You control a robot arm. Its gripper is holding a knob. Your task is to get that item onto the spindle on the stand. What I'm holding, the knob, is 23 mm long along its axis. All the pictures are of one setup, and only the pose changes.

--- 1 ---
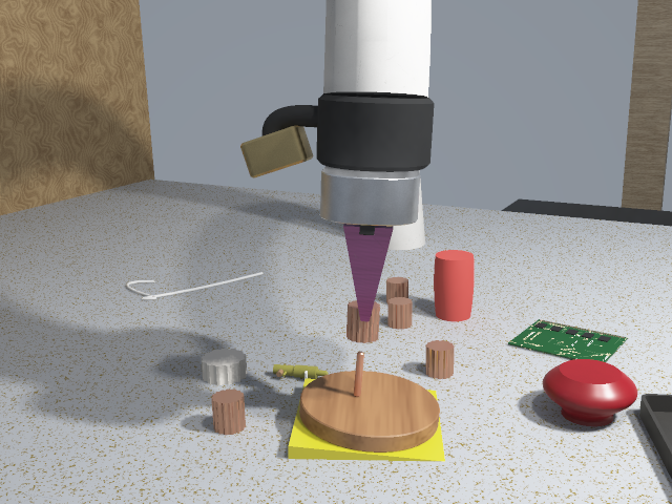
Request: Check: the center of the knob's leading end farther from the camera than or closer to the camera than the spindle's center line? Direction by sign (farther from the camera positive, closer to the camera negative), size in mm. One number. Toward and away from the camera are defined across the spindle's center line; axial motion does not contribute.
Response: 3.6

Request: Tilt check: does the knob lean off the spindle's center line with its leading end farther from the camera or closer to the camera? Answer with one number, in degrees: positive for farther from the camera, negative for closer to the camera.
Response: -2.5

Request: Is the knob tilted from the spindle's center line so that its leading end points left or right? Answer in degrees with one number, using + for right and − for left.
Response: 2.1

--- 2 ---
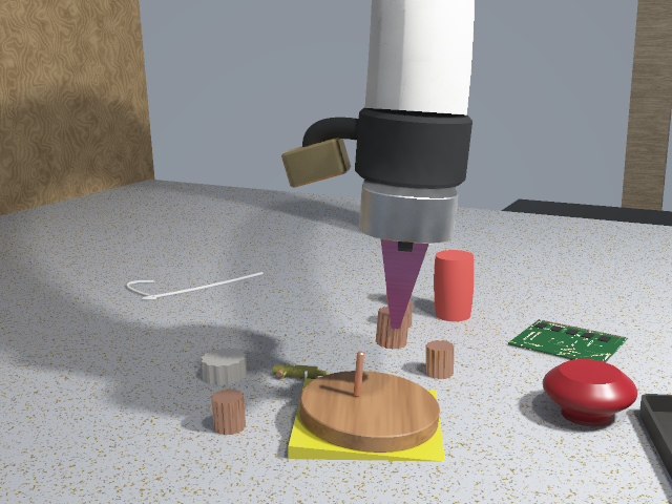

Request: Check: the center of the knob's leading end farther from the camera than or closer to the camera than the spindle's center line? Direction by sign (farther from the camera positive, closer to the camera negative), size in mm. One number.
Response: 20.5

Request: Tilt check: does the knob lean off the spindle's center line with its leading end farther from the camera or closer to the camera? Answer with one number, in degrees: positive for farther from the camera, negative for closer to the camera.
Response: 0.0

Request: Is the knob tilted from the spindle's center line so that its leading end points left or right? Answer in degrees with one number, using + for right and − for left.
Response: 0.0

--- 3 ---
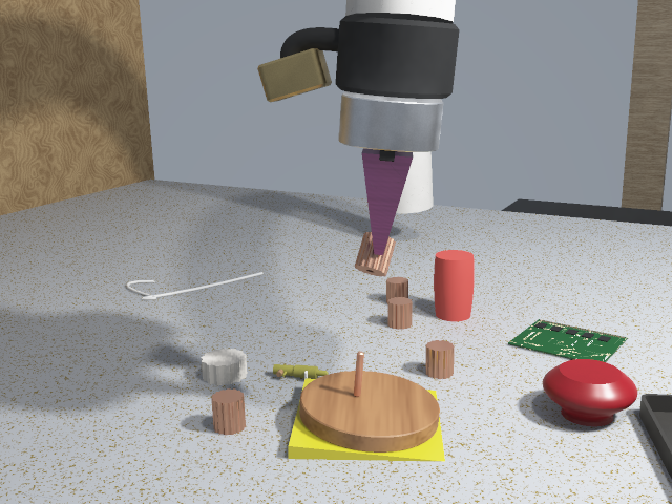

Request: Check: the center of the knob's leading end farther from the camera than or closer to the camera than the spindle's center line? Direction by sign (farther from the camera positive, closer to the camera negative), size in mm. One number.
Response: 0.2

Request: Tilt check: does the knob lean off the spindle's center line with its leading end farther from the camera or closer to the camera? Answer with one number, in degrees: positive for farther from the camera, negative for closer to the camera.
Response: -30.1

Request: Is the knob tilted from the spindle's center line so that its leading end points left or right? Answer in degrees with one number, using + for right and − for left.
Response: -11.0

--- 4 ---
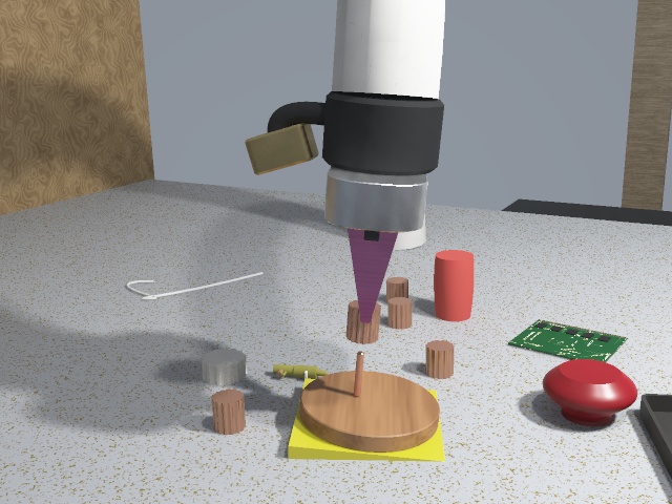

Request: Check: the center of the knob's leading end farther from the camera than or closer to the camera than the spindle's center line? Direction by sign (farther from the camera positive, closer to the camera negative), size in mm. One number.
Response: 0.0

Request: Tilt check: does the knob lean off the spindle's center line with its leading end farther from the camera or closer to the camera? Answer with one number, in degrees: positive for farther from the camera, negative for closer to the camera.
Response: 0.0

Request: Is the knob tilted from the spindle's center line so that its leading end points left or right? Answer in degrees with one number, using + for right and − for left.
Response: 0.0

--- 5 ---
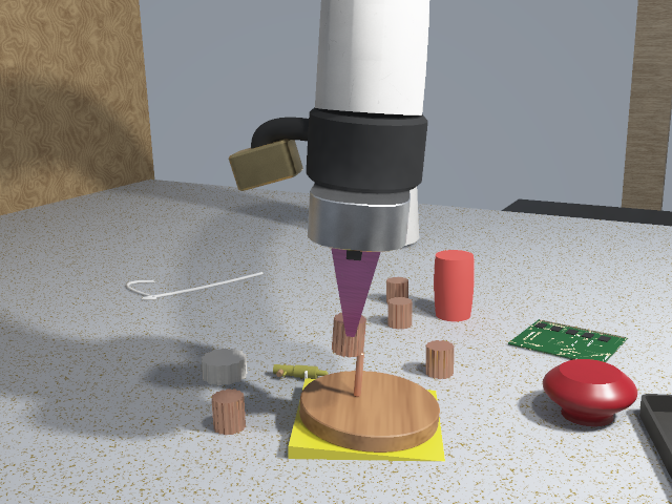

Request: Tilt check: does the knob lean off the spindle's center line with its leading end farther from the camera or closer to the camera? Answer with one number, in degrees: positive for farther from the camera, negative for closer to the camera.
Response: 1.6

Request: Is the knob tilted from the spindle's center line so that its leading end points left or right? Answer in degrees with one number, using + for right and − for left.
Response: 0.1

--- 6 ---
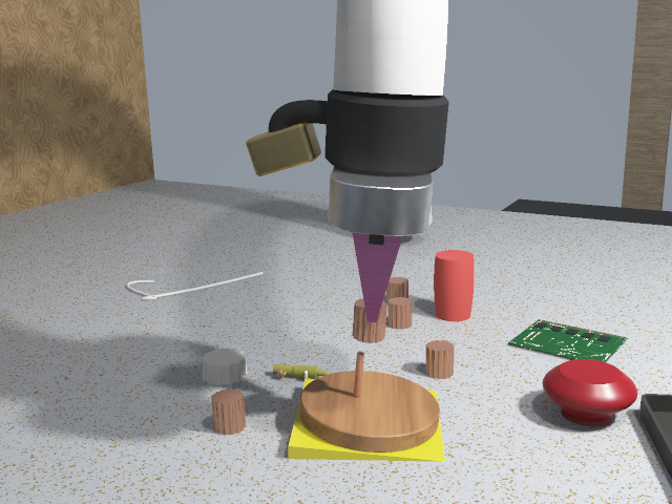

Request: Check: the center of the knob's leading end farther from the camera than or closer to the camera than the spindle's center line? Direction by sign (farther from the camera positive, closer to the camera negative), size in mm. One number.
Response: -2.8

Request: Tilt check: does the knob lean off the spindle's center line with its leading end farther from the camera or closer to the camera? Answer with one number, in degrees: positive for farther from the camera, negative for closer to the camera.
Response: 2.7

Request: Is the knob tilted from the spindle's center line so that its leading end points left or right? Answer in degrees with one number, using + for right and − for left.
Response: 0.9
